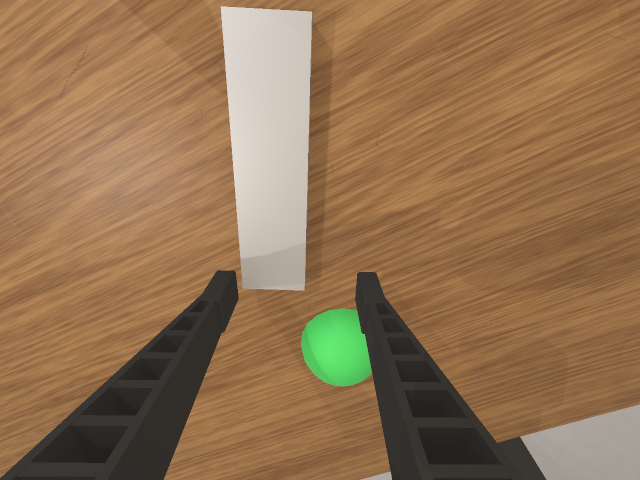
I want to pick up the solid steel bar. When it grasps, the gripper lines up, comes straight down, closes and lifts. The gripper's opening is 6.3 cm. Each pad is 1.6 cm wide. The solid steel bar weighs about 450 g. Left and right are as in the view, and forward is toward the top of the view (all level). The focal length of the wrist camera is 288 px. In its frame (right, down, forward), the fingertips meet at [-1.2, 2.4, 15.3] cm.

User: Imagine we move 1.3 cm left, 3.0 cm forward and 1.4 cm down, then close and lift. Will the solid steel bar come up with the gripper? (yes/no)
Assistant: yes

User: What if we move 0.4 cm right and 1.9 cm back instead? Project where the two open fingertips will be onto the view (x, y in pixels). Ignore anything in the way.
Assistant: [248, 313] and [360, 314]

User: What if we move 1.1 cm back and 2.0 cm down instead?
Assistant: [248, 281] and [351, 283]
